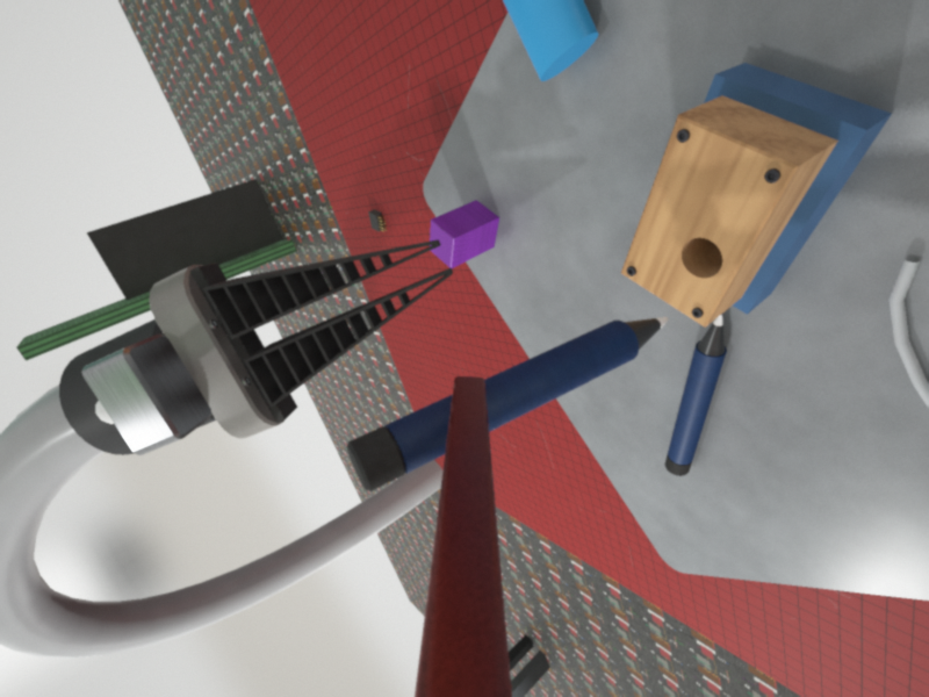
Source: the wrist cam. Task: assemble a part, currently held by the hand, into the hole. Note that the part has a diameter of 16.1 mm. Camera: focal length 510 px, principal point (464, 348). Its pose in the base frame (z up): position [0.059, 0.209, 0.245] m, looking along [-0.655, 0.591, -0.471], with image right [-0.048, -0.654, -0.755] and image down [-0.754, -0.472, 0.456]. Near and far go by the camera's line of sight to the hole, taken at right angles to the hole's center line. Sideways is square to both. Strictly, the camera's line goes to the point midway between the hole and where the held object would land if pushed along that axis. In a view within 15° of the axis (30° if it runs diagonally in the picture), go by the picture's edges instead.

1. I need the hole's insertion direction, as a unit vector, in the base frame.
[0.00, 0.00, -1.00]

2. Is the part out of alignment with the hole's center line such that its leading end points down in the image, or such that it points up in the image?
down

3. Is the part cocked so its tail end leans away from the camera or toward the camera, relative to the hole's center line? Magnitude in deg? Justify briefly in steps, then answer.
Leading end at (666, 319)
50 mm back along its center line: (564, 368)
If it were straight, that would be at (582, 382)
The difference has a component of 8.1 px away from the camera
At about 1.74 px/mm, that's 8.1 / 1.74 = 4.7 mm
Its tail end leans asin(4.7 / 50) = 5° that way, so its leading end points toward the camera
Answer: away, 5 deg

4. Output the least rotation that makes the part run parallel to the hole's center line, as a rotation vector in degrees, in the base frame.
[10, 0, 0]

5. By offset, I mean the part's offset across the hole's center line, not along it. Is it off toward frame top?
No

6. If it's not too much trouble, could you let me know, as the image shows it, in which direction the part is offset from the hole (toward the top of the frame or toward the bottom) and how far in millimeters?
Toward the bottom of the frame, 11.3 mm

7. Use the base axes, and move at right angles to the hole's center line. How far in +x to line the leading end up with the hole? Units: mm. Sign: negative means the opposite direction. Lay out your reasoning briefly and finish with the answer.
Move down in the image ≈ -11.3 mm, along [-0.53, -0.85, 0.00]
Move away from the camera ≈ -4.8 mm, along [-0.85, 0.53, 0.00]
x: -11.3 × -0.53 + -4.8 × -0.85 = 10.1 mm
Answer: 10.1

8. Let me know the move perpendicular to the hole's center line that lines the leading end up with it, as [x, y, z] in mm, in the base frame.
[10.1, 7.0, 0.0]
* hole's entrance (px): (701, 258)
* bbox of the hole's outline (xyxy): [681, 237, 722, 278]
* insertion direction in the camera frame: [0.76, -0.46, 0.47]
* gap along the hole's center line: 32.2 mm
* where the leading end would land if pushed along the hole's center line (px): (710, 285)
